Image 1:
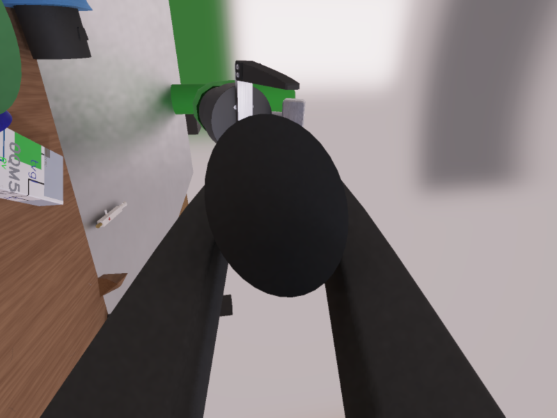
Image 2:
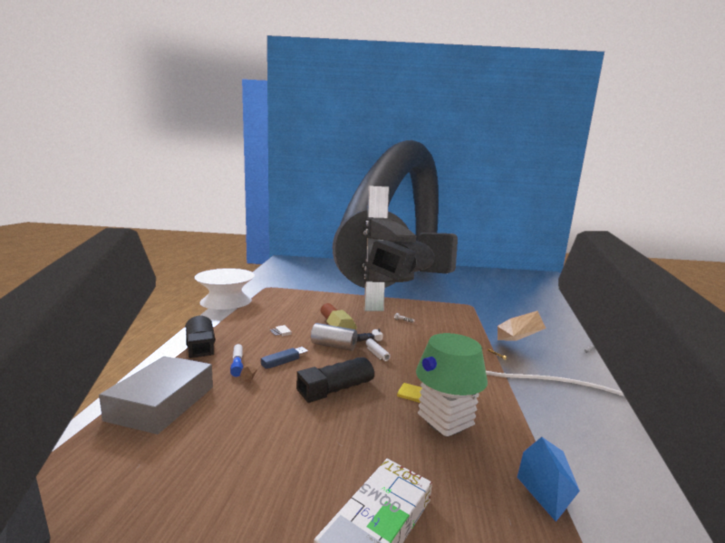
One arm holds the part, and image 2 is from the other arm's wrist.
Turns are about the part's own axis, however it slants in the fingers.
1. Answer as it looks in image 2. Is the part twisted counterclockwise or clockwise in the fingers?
Clockwise
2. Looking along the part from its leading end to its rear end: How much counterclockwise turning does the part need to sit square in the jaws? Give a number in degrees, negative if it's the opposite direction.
17
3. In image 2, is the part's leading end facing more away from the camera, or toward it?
Toward
